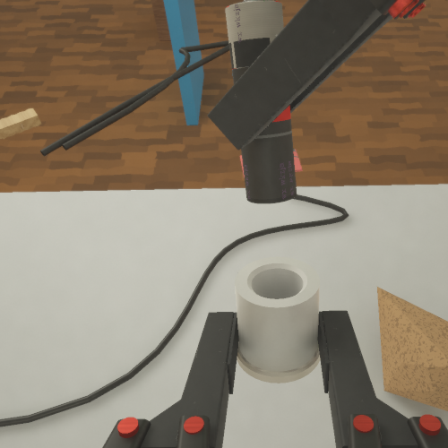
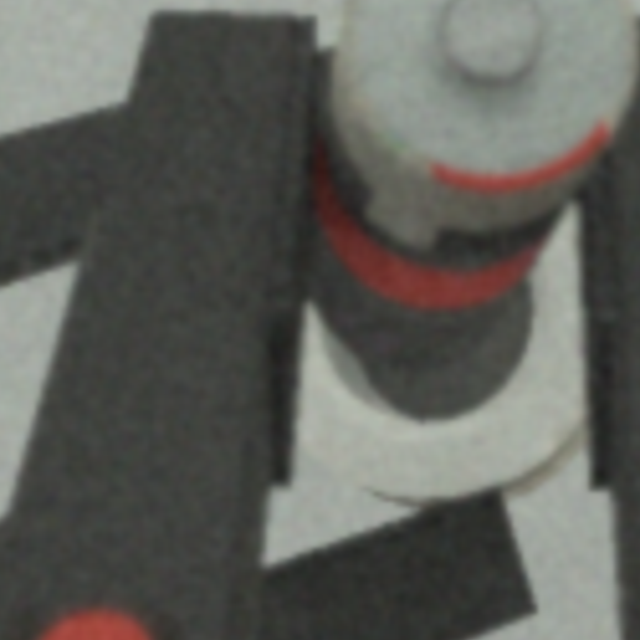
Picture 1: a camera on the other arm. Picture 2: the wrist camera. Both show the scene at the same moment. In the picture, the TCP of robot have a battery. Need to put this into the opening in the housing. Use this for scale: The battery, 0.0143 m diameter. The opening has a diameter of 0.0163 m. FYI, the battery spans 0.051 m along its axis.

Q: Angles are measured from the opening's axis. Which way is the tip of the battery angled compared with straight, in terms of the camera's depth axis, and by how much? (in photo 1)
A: Toward the camera, 11°

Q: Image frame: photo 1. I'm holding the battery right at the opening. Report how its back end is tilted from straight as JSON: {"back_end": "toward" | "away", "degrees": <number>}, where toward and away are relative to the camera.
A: {"back_end": "away", "degrees": 11}

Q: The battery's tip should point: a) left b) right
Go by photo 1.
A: a

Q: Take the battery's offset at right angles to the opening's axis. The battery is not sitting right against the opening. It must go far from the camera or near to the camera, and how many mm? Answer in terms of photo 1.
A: Near to the camera, by 2 mm.

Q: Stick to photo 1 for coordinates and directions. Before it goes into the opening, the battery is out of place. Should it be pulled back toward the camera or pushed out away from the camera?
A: Pulled back
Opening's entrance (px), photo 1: (277, 280)
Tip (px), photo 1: (271, 197)
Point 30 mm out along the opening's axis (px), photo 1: (275, 192)
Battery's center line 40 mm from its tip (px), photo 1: (257, 47)
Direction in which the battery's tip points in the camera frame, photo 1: [0.09, 0.95, 0.30]
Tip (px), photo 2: (411, 256)
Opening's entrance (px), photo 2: (424, 306)
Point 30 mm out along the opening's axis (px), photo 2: (385, 280)
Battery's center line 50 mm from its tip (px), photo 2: (490, 36)
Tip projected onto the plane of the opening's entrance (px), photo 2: (443, 283)
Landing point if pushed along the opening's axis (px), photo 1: (273, 276)

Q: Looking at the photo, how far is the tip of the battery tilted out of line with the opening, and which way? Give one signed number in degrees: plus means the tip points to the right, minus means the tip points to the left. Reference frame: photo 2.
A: -9°
